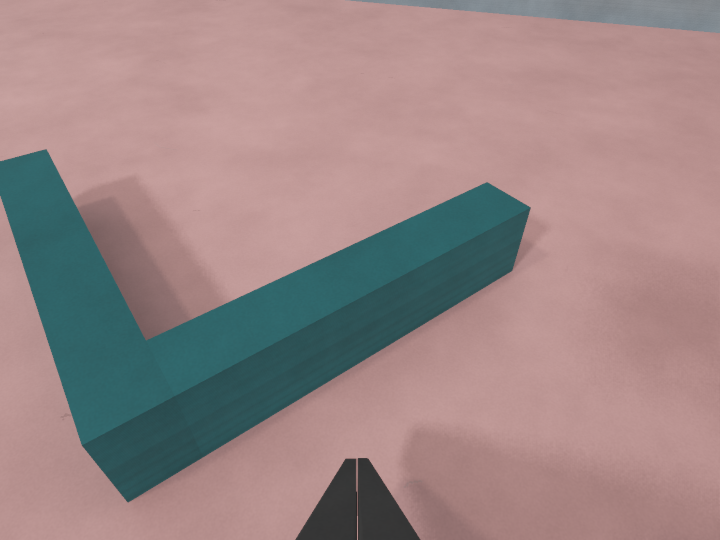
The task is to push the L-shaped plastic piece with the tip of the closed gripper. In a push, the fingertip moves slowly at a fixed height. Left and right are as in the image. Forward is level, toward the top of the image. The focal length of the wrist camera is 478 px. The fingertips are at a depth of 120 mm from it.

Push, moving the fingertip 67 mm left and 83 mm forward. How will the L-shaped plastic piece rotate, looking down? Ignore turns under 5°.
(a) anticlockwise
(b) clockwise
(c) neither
c

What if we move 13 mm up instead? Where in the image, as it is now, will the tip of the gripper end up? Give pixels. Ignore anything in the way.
[356, 446]

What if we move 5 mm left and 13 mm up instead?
[333, 446]

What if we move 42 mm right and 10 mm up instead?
[534, 454]
